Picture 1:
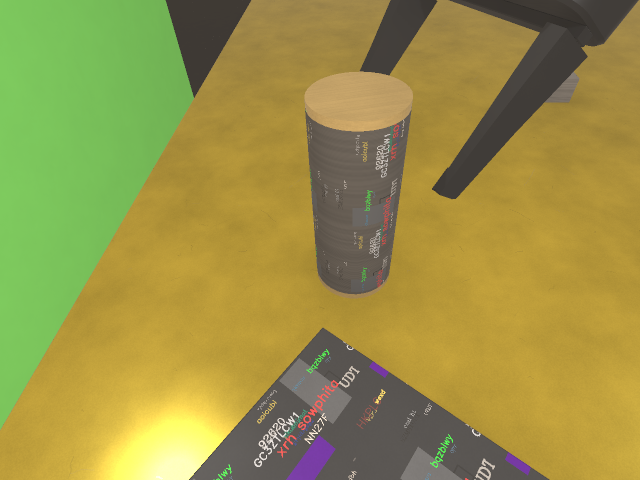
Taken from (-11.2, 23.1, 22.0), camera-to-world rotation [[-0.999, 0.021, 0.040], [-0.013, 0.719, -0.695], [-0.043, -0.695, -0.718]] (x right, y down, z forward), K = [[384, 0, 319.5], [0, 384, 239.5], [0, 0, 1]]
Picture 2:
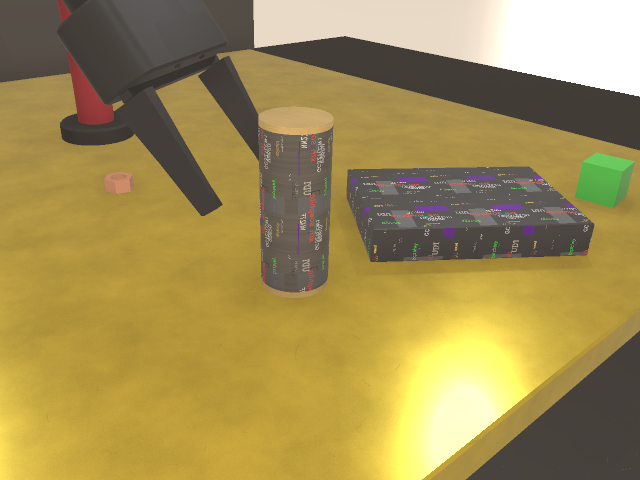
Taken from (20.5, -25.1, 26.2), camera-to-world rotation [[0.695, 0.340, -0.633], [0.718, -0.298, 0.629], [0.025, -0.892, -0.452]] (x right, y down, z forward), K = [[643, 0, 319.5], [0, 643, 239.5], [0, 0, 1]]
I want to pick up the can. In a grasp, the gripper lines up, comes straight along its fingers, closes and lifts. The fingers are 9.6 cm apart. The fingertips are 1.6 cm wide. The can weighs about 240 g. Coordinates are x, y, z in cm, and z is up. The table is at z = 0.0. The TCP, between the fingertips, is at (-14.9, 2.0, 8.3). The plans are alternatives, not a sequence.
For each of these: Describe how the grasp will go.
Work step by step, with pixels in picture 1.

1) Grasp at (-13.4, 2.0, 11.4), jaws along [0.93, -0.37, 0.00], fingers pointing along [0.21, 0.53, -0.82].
Open fingertips: (296, 93) and (456, 118)
Their height above the table: 11.4 cm
Way in: clear.
The fingers overlap it by 0.6 cm from their tips.
They only catch its edge, so the first finger pushes it aside.
Answer: A finger catches its edge, and pushes it aside.

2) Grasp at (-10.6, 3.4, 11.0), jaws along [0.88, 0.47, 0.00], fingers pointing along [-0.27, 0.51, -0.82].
Open fingertips: (242, 149) and (393, 103)
Their height above the table: 11.0 cm
Way in: clear.
The fingers overlap it by 2.0 cm from their tips.
They only catch its edge, so the first finger pushes it aside.
Answer: A finger catches its edge, and pushes it aside.

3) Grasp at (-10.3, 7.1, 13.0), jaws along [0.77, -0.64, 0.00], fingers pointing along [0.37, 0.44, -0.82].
Open fingertips: (245, 99) and (404, 163)
Their height above the table: 13.0 cm
Way in: clear.
The fingers overlap it by 1.1 cm from their tips.
They meet a corner or a slope.
That's too steep for friction to hold.
Answer: It slips out as the fingers close.
